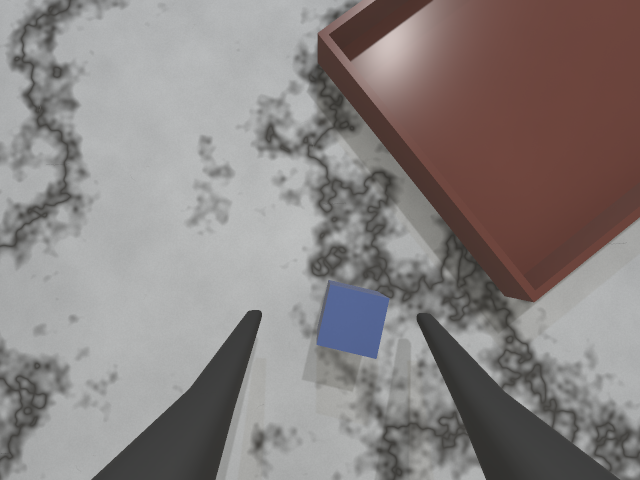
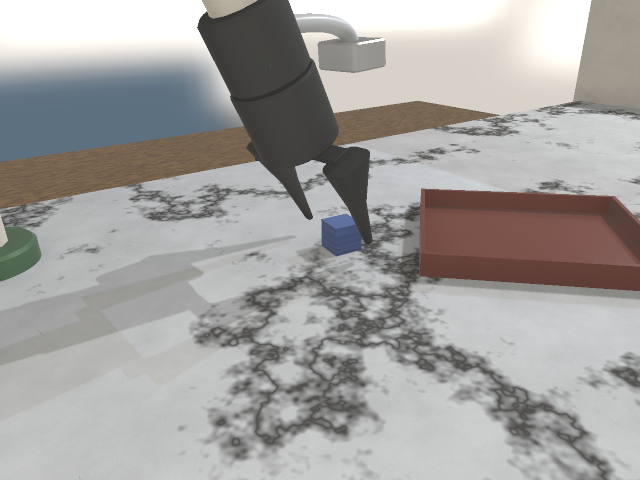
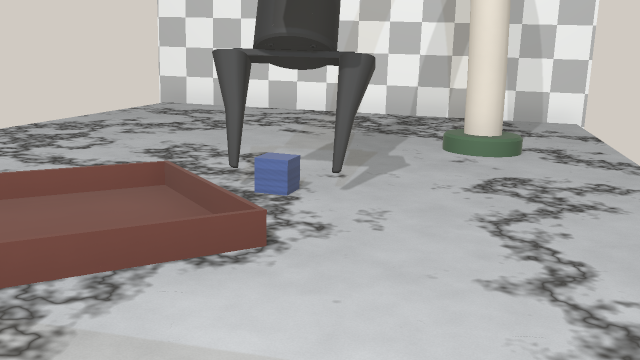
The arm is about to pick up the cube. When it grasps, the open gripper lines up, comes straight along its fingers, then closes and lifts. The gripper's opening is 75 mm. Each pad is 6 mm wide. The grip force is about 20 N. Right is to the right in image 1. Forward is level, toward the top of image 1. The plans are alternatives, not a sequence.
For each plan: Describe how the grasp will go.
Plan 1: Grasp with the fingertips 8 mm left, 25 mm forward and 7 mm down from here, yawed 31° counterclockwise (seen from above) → It slips out as the fingers close.
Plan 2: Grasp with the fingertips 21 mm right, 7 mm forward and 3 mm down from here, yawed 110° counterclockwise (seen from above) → A finger catches its edge, and pushes it aside.
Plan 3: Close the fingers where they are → It's held firmly, and lifts cleanly.
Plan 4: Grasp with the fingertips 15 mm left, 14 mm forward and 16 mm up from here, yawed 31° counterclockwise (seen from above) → The fingers miss it, and close on air.
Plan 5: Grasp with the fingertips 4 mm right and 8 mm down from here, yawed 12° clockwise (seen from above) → It's held firmly, and lifts cleanly.
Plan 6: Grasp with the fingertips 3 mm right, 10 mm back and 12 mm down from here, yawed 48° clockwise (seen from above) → It slips out as the fingers close.
